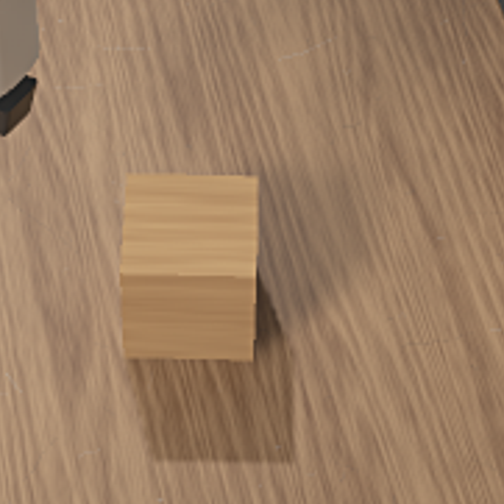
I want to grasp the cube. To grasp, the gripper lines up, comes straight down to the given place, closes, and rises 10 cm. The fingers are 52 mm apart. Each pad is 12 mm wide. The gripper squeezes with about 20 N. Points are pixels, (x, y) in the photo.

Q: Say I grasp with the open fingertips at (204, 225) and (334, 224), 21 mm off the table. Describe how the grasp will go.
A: A finger hits the cube on the way in.
